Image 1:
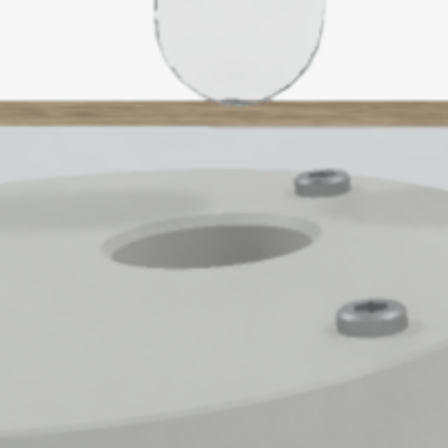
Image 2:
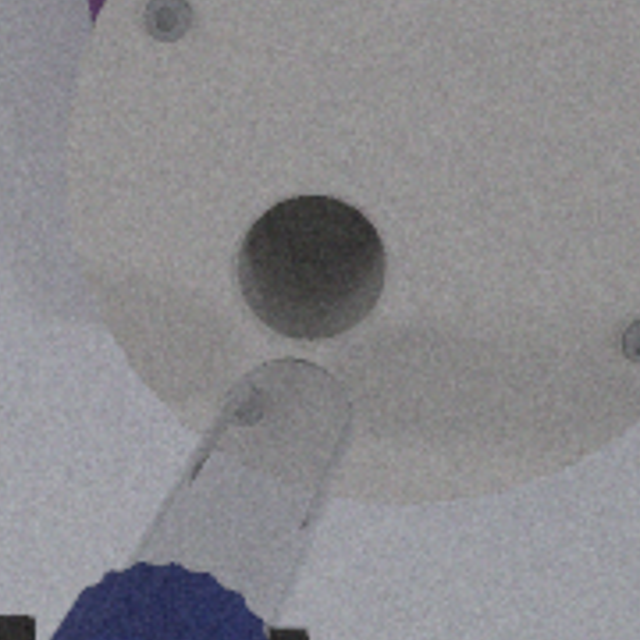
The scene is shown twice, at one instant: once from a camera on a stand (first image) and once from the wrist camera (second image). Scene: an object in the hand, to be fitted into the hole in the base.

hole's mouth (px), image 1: (211, 239)
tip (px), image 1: (234, 102)
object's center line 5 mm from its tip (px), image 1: (237, 52)
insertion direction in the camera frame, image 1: [0.08, 0.93, 0.36]
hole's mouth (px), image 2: (311, 271)
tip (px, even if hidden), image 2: (298, 403)
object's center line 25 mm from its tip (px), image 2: (261, 476)
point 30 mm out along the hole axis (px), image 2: (301, 345)
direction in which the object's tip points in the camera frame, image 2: [0.25, -0.46, 0.85]
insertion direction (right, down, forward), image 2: [0.12, -0.47, 0.87]
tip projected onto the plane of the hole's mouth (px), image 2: (301, 376)
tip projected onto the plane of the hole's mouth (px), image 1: (242, 204)
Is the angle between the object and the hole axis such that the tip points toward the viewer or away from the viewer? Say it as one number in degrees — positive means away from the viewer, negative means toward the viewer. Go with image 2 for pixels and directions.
-0.6
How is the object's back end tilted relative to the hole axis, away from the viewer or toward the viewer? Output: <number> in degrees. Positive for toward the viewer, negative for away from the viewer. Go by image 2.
-0.6
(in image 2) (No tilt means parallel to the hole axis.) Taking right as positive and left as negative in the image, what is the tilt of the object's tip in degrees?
7.4°
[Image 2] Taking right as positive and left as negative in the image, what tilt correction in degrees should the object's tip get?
-7.4°
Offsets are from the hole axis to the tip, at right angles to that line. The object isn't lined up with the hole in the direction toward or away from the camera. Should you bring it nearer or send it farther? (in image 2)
Nearer
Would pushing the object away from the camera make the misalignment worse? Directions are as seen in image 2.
Yes
